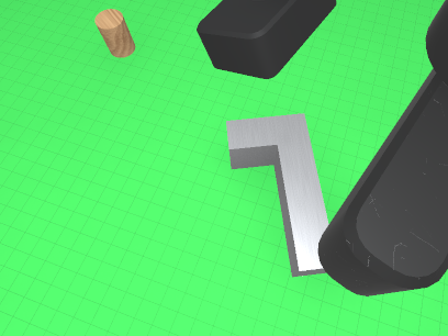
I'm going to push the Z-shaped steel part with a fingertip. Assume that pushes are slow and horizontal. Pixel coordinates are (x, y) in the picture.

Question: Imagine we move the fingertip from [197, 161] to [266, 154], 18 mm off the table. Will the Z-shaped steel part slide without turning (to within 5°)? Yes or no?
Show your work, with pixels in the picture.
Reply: In the picture, it goes mostly right.
The center of mass is at [298, 192].
The push's line passes above the center of mass.
Pushing right, above the center of mass, turns it clockwise.
Answer: No
